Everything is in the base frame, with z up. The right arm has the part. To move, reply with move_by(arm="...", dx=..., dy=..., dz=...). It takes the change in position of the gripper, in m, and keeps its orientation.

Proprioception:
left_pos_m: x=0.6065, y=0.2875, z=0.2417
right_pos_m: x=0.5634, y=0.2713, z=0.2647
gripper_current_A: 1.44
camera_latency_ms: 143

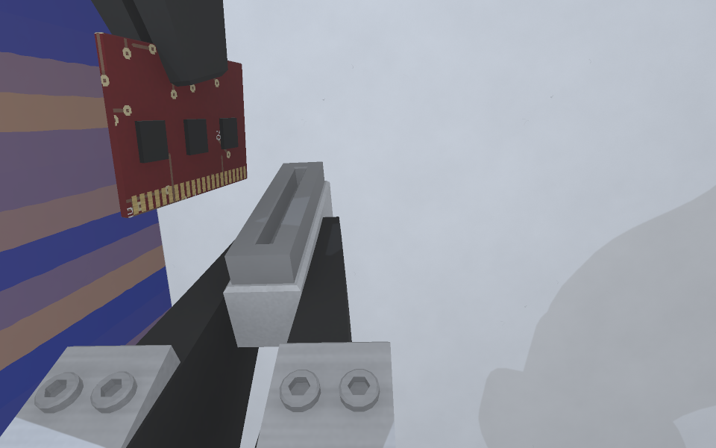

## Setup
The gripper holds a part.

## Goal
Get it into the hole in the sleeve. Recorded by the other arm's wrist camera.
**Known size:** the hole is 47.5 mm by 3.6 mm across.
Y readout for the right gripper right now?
0.2713
